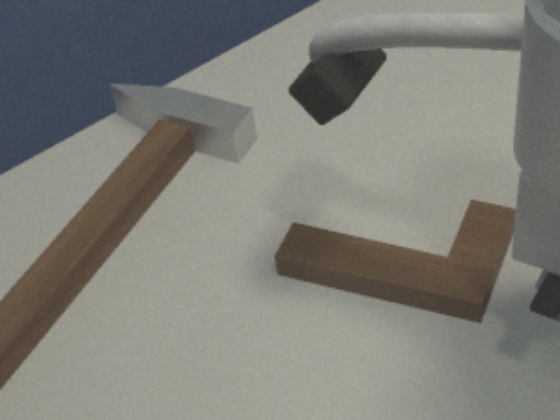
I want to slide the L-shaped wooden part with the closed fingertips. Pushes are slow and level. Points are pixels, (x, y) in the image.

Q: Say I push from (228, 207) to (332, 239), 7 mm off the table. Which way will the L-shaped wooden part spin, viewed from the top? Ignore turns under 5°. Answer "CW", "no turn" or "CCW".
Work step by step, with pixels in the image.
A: In the image, it goes mostly right.
The center of mass is at (412, 263).
The push's line passes through the center of mass.
Pushing right, through the center of mass, slides it with almost no turn.
Answer: no turn
